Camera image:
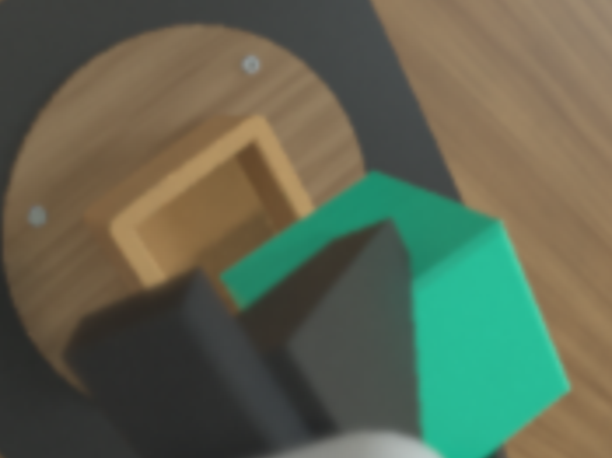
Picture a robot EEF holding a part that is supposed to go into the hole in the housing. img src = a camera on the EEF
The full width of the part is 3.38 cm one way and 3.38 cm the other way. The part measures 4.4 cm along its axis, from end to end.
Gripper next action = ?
Tilt the part's back end 7 degrees toward the top of the picture and 5 degrees away from the viewer, pivoting on its leading end. Shift the part 2.3 mm toward the top of the picture and 1.1 mm toward the viewer. Then push it straight in.

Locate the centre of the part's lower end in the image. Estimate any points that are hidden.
(335, 293)

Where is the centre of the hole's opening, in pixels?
(232, 244)

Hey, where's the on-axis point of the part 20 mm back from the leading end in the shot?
(384, 326)

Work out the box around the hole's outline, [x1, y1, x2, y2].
[134, 140, 320, 347]

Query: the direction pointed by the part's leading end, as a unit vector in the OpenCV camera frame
[-0.49, -0.37, 0.79]

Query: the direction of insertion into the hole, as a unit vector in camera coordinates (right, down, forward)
[-0.60, -0.27, 0.75]

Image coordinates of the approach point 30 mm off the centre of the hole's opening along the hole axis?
(296, 266)

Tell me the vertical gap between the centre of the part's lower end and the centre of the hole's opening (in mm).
45.0 mm

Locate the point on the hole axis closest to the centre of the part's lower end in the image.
(335, 279)

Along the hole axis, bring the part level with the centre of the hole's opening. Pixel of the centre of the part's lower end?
(233, 255)

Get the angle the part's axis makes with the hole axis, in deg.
9 degrees
